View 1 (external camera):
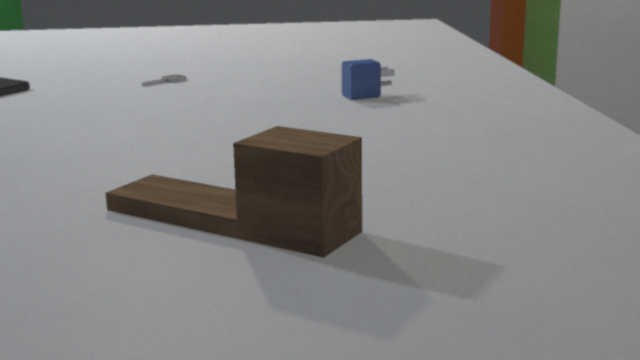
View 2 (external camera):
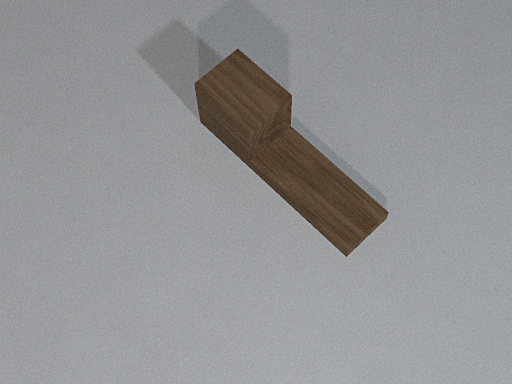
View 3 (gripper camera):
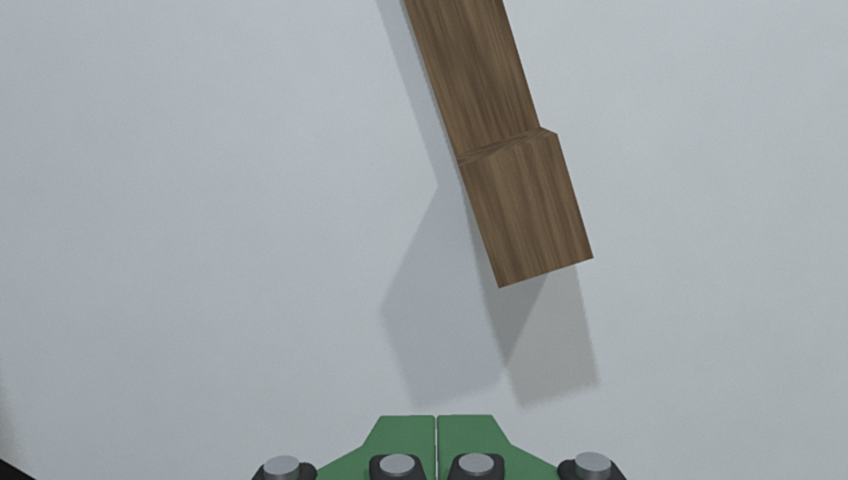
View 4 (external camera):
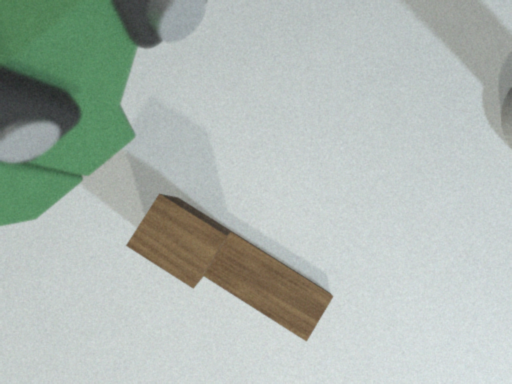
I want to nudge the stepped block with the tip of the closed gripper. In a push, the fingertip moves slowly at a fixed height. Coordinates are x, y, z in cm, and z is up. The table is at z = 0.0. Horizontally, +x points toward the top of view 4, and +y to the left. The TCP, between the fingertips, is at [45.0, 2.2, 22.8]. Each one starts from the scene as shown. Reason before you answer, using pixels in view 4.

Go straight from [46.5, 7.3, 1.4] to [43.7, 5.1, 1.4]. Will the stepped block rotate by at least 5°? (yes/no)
Center of mass: [208, 251]
Path: [155, 178] to [182, 213]
The line of the push goes through the center of mass.
That leaves almost no lever to turn it.
Answer: no

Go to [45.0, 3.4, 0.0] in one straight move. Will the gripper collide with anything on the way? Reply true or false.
Path of the gripper's tip: [37, 119] to [205, 197]
Height above the table: 22.8 cm to 0.0 cm
After 17.7 cm, a finger hits the stepped block at [194, 216].
Answer: true

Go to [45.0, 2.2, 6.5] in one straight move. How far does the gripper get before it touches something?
Path of the gripper's tip: [37, 119] to [209, 192]
Height above the table: 22.8 cm to 6.5 cm
Nothing is in the way.
Answer: All the way
